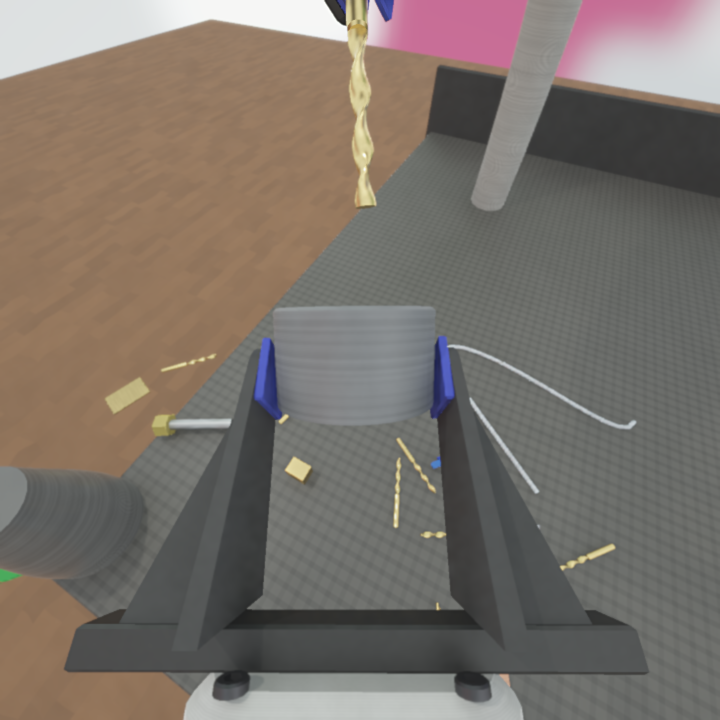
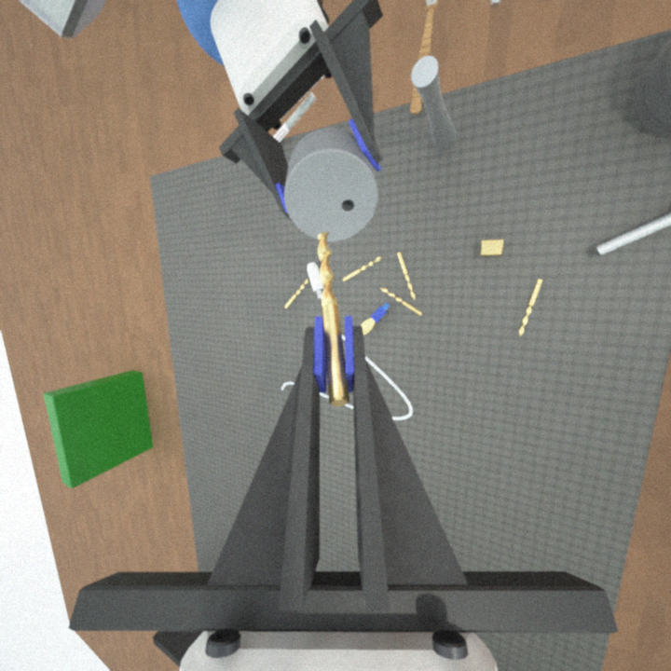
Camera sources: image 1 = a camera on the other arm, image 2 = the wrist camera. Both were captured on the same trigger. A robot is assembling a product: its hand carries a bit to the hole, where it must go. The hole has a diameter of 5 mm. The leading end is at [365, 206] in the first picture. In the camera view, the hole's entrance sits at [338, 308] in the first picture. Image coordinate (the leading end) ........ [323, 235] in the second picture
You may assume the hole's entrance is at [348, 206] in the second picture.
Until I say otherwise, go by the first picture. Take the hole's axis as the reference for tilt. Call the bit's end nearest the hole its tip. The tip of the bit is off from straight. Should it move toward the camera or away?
away

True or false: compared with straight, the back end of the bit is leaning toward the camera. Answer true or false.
false

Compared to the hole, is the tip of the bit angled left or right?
Right.

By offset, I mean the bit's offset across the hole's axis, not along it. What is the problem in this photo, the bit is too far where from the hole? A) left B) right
B

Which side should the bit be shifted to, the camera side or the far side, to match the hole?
The far side, 7.4 mm.

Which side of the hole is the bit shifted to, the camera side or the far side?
The camera side, 7.4 mm.

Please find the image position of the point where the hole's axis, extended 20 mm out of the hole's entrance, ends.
[336, 227]

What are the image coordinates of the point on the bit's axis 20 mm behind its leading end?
[361, 110]

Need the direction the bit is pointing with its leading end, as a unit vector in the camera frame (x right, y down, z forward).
[0.05, 0.99, 0.11]

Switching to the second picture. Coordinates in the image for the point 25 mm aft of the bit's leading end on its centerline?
[328, 282]

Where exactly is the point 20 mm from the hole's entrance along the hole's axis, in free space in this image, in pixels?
[350, 234]

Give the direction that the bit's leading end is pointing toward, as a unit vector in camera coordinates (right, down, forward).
[-0.08, -0.79, 0.61]

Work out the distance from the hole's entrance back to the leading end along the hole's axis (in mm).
22.3

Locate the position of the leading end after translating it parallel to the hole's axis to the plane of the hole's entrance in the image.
[323, 203]

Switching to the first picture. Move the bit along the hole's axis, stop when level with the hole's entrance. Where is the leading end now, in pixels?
[366, 308]

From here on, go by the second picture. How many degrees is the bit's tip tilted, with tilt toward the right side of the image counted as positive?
-3°
